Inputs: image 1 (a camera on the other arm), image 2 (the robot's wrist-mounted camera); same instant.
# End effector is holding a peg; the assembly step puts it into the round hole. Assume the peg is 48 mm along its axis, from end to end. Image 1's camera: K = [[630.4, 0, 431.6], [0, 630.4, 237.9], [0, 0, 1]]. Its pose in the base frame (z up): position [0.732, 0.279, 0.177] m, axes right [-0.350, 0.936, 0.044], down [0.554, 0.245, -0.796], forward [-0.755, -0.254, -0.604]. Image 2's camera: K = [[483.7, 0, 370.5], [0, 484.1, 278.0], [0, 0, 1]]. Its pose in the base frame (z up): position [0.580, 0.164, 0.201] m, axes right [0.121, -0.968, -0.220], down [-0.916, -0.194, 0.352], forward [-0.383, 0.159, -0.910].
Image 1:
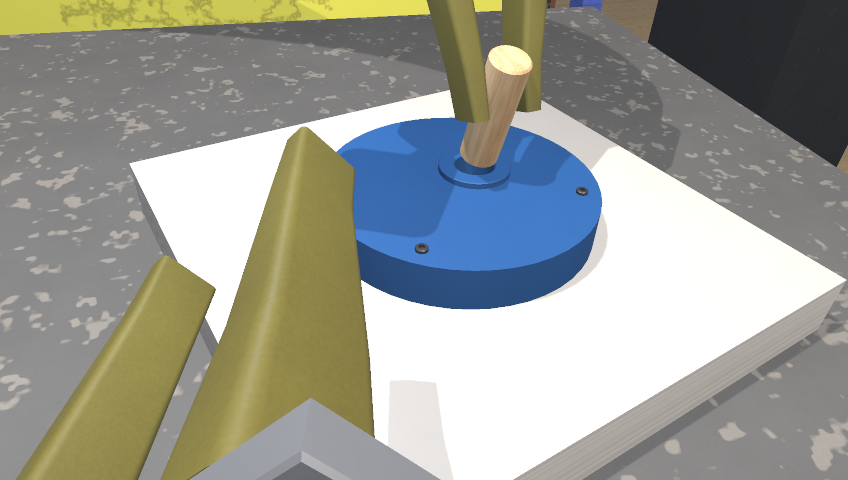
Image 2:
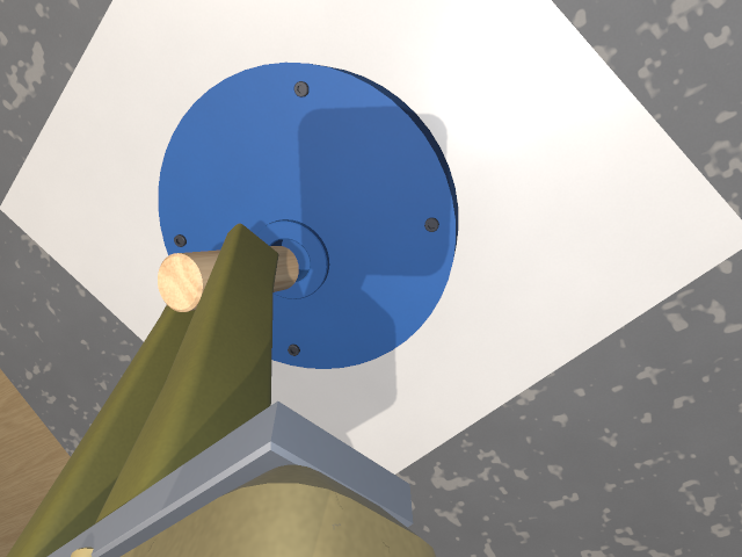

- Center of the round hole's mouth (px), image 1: (474, 163)
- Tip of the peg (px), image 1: (478, 154)
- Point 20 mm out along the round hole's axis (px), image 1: (479, 119)
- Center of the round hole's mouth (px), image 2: (287, 261)
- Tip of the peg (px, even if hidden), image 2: (280, 267)
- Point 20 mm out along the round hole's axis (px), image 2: (264, 281)
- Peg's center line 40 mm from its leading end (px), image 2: (199, 280)
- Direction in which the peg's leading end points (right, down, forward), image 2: [0.40, -0.10, 0.91]
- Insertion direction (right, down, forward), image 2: [0.22, -0.35, 0.91]
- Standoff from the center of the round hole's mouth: 4 mm
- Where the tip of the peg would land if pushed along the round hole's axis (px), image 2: (285, 264)
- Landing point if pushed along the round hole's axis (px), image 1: (477, 163)
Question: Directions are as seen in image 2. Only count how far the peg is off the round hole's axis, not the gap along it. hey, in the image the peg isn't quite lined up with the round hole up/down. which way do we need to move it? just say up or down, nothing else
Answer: up
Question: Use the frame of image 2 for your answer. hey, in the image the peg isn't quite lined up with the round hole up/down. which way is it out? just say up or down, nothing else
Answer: down
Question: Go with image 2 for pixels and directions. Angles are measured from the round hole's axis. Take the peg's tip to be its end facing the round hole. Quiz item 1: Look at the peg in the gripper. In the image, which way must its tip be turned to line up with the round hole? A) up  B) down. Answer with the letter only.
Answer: A
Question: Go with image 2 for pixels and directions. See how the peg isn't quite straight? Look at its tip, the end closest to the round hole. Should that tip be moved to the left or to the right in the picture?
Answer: Left
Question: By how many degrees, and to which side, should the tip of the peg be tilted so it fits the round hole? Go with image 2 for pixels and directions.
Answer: 11° to the left
